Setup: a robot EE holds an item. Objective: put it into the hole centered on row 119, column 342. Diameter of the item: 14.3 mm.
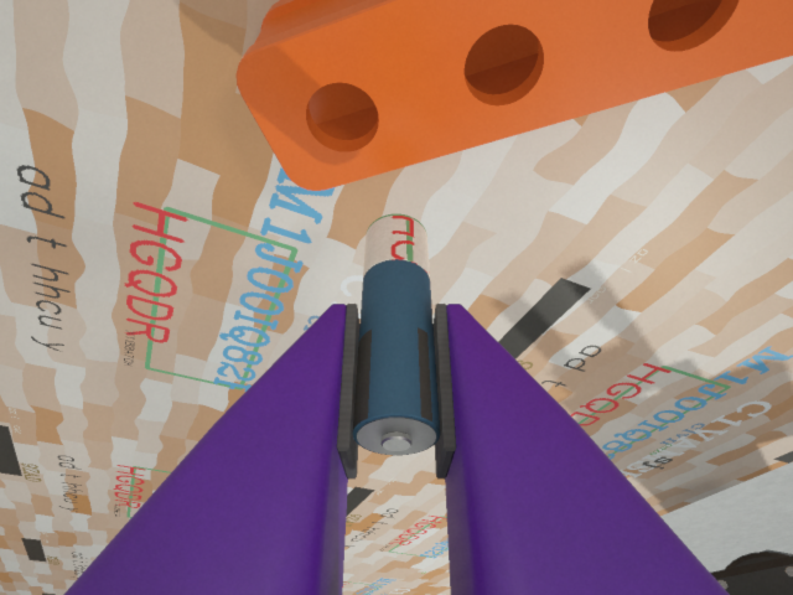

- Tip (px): [396, 237]
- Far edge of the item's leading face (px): [393, 259]
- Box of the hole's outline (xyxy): [305, 82, 378, 151]
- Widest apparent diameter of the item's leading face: 61 px
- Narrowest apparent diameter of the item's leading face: 47 px
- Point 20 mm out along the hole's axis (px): [334, 167]
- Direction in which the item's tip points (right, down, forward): [0.00, -0.73, 0.68]
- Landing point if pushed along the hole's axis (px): [396, 193]

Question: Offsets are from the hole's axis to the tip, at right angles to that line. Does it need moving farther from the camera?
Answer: No.

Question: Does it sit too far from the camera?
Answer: Yes.
